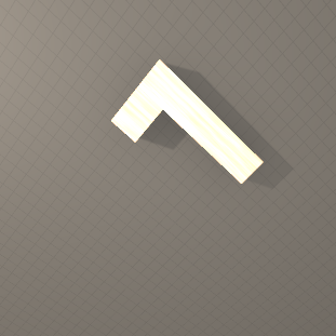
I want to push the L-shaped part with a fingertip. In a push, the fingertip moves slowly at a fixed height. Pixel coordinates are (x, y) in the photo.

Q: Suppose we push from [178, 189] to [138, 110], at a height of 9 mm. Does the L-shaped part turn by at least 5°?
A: Yes
